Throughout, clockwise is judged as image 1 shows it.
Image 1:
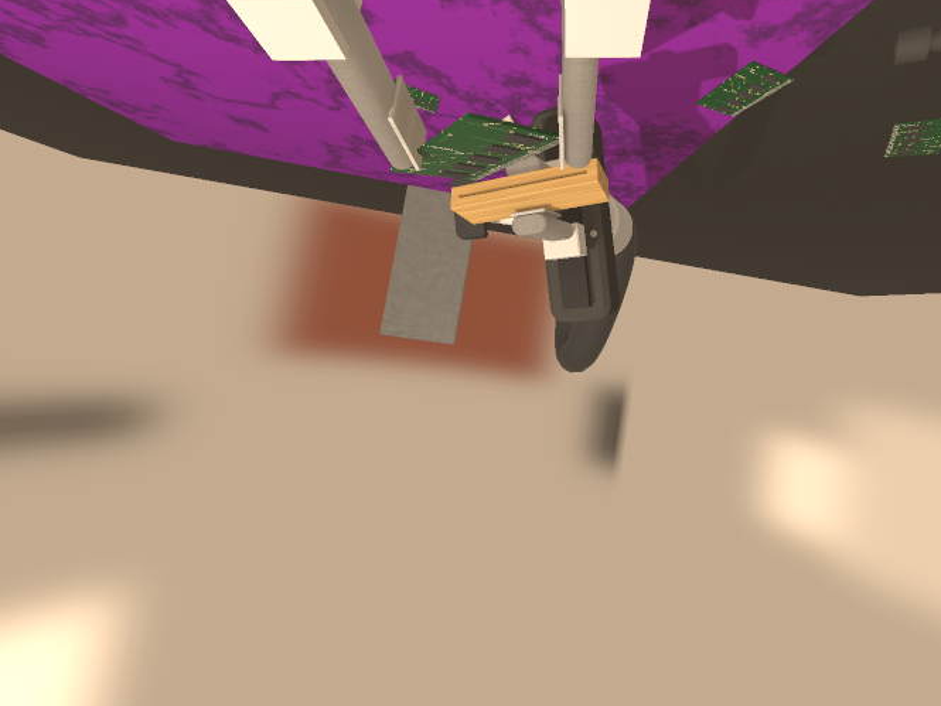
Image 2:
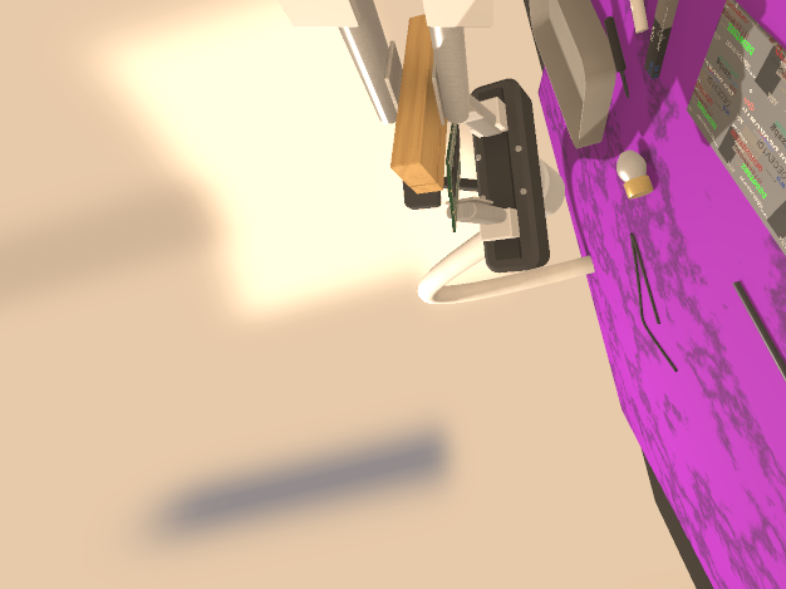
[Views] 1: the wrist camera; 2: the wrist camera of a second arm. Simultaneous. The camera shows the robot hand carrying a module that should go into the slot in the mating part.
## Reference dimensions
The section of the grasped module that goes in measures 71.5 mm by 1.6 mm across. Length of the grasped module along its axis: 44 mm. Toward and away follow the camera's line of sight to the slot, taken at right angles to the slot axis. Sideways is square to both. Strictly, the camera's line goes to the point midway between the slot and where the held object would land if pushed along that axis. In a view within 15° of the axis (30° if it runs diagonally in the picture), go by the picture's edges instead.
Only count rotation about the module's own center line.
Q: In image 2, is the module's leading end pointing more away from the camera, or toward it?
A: toward
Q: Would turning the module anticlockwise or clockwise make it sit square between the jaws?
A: clockwise
